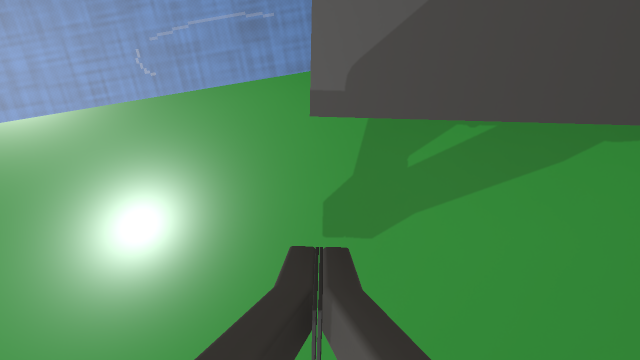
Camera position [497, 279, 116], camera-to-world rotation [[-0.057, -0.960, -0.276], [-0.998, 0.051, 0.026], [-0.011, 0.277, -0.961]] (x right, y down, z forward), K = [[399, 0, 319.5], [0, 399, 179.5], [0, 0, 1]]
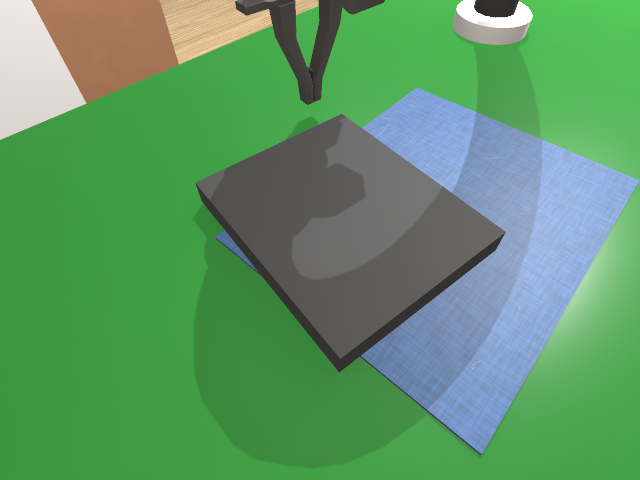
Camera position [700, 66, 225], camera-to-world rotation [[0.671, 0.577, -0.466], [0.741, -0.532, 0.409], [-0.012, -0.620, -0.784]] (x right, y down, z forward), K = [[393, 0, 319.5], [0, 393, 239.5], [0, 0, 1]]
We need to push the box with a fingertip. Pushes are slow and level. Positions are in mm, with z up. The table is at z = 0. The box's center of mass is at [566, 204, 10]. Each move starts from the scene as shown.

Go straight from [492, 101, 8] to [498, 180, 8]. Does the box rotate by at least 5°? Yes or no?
Yes

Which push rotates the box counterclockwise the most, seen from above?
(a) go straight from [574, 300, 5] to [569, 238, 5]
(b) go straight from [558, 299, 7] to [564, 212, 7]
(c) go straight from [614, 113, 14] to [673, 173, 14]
(c)

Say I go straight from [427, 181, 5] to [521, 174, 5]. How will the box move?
It slides, and turns counterclockwise by about 10° (seen from above).

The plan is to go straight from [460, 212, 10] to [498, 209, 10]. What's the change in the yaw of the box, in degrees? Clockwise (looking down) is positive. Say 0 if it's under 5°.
0

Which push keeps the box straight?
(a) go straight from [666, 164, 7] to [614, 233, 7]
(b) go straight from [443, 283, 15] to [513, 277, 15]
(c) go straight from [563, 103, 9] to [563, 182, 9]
(c)

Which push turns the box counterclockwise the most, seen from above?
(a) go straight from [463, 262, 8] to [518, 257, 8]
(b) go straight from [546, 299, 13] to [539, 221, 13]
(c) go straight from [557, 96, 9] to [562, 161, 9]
(b)

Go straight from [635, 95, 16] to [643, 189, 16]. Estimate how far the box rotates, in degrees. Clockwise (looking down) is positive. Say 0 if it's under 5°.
-26
